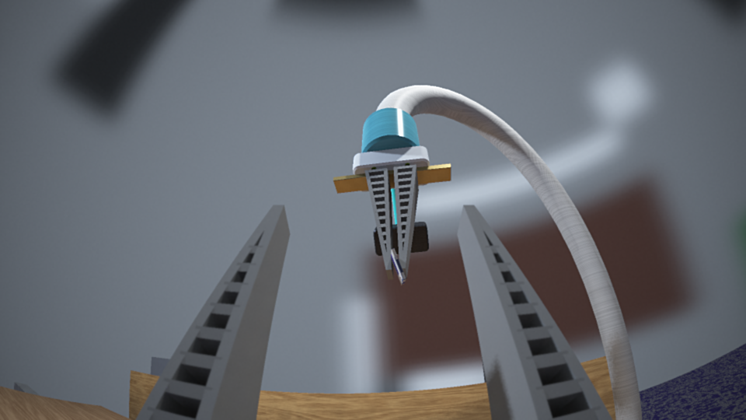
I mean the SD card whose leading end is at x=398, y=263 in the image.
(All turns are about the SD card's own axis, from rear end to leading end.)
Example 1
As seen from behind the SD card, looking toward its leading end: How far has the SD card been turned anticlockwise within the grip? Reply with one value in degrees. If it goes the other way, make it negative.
-17.2
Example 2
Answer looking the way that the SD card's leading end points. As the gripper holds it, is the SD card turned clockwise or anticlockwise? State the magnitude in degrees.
clockwise, 17.2°
